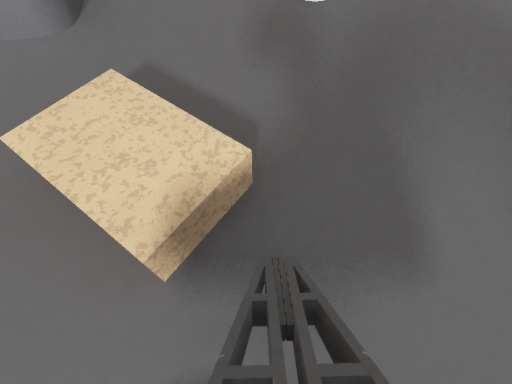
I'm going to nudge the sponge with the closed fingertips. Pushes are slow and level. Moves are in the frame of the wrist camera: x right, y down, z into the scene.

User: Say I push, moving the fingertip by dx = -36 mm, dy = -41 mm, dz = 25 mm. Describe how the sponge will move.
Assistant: It slides, and turns counterclockwise by about 10° (seen from above).
